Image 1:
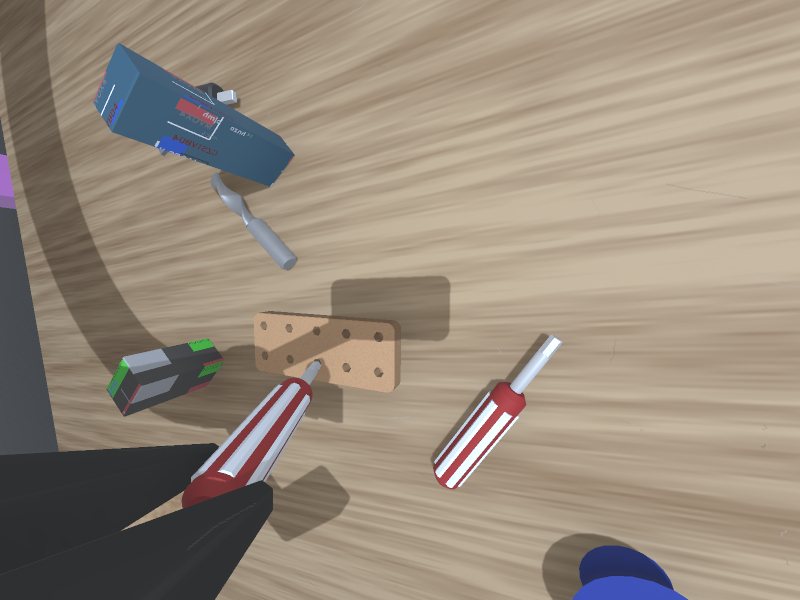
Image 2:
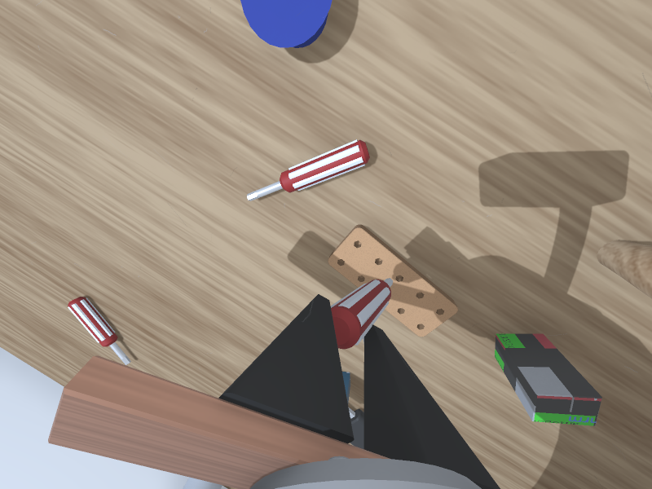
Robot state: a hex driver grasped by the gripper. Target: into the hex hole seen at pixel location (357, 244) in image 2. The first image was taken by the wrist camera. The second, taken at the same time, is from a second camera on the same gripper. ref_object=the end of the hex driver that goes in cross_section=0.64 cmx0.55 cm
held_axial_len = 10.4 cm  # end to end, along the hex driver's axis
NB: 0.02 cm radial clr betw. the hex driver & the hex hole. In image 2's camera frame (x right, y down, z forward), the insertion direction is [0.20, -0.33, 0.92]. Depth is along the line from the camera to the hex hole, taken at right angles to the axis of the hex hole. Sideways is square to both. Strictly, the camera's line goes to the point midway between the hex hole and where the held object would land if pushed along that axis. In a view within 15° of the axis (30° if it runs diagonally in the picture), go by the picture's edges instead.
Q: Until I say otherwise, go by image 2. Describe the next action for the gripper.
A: Swing the hex driver's back end 14.3° right and 16.2° to the far side, pivoting on its tip. Shift the hex driver 26 mm left and 25 mm to the near side. Then slide it straight in.
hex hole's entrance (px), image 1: (378, 372)
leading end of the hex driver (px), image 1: (316, 365)
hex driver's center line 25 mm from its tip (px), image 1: (303, 383)
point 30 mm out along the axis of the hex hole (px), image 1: (353, 391)
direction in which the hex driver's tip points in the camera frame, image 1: [0.00, -0.16, 0.99]
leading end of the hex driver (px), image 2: (389, 281)
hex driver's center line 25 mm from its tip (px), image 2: (382, 288)
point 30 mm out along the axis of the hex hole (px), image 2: (354, 258)
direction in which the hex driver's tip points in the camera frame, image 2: [0.43, -0.05, 0.90]
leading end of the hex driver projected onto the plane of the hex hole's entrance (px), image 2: (388, 274)
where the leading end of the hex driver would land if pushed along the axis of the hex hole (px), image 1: (328, 360)
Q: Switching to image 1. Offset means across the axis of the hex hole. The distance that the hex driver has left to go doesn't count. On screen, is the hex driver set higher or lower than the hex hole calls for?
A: higher
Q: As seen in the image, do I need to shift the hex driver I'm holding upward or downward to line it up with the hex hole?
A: downward
